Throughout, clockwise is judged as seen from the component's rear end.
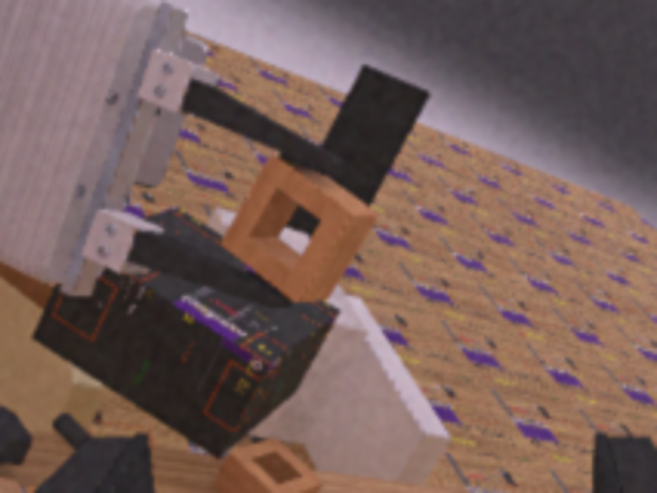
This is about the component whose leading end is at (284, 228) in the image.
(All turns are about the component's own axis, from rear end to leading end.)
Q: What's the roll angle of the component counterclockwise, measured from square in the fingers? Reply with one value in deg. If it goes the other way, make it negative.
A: 12
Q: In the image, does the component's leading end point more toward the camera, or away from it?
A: toward
